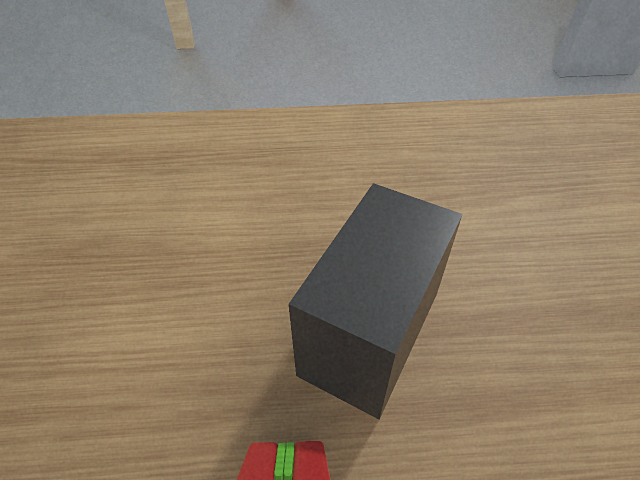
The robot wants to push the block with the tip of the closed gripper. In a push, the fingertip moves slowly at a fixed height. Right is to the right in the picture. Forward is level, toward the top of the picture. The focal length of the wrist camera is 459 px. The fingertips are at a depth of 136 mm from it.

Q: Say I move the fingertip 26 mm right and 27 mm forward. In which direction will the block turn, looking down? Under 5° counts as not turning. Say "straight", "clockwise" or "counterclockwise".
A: counterclockwise
